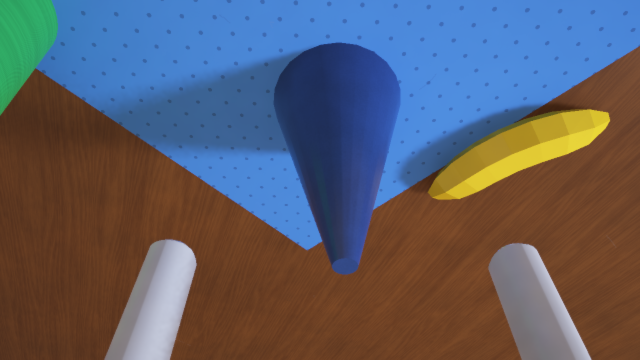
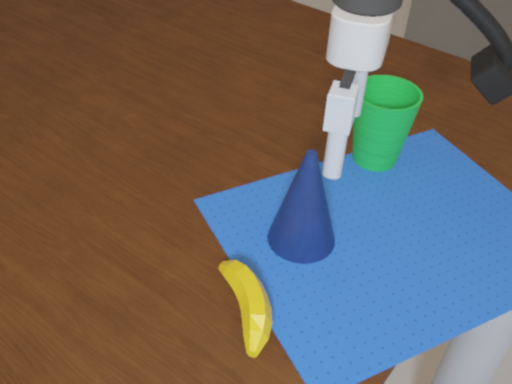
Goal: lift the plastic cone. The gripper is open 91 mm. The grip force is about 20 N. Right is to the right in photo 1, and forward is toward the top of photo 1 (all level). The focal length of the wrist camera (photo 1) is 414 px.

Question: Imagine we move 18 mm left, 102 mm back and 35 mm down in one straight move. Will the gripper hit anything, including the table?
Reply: No
